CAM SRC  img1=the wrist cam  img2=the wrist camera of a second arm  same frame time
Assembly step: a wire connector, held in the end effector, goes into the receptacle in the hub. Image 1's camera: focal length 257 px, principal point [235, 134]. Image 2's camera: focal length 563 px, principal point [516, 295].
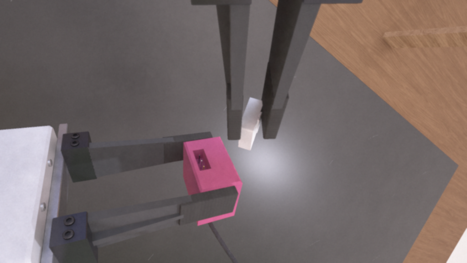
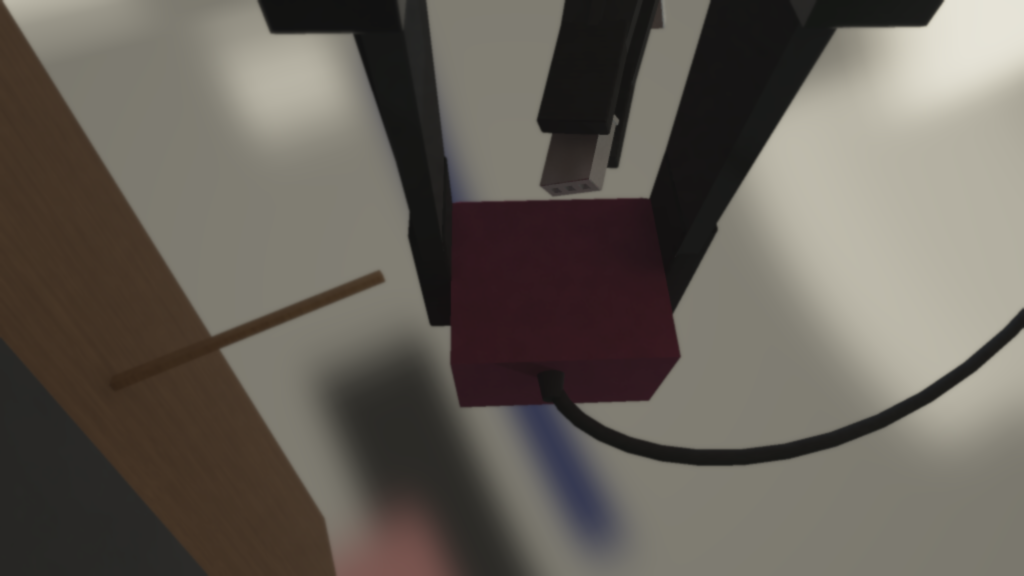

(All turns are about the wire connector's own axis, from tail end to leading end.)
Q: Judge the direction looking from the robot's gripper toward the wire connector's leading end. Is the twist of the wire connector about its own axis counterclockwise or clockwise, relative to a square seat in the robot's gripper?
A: clockwise
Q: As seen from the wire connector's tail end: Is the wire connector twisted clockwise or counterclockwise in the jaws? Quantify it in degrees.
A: 20.9° clockwise
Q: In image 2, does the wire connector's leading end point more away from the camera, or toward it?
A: toward
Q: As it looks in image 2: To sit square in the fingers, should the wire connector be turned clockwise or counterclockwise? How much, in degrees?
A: 20.9° clockwise
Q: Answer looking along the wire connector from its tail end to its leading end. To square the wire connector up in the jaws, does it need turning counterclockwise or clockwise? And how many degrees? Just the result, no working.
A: 20.9° counterclockwise
